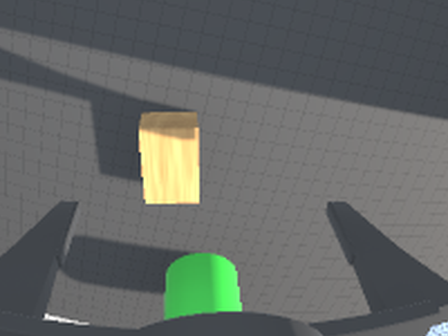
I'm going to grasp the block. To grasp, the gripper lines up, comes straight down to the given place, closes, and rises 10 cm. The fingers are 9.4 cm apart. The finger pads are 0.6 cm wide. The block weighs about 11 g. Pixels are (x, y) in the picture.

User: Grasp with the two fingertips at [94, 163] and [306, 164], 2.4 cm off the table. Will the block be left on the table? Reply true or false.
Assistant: true
